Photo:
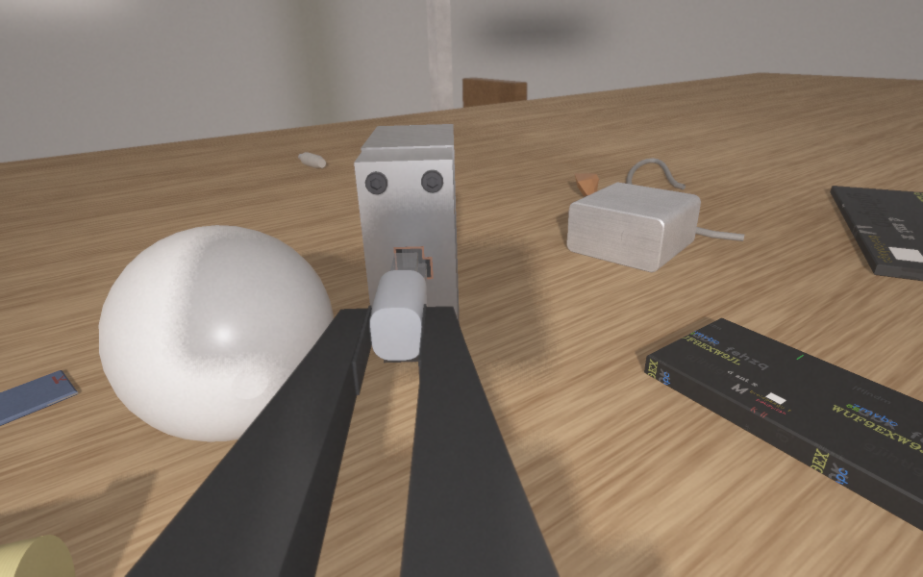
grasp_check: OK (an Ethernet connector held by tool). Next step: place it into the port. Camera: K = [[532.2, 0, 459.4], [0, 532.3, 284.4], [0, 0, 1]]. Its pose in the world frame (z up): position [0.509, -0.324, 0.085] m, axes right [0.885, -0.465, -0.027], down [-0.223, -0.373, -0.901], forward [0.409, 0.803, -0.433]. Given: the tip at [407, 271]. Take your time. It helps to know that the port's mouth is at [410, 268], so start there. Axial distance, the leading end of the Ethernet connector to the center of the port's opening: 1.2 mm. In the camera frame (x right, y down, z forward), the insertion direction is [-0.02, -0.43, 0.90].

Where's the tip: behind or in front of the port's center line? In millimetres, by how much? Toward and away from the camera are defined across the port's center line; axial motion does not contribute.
0 mm
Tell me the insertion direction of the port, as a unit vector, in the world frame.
[0.45, 0.89, 0.00]
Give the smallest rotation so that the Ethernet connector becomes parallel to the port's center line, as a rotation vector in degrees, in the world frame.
[0, 0, 0]
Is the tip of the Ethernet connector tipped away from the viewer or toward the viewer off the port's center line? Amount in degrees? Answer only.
0 degrees
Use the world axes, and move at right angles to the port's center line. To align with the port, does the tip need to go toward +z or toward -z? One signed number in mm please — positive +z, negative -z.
0
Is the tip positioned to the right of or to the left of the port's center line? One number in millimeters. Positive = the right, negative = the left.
-1
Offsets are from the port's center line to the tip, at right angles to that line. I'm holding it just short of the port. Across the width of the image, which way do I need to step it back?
To the right.
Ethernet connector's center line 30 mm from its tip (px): [398, 323]
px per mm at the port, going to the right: 3.5
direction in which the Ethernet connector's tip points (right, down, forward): [-0.02, -0.43, 0.90]
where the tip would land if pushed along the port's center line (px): [407, 269]
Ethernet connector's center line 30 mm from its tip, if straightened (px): [398, 323]
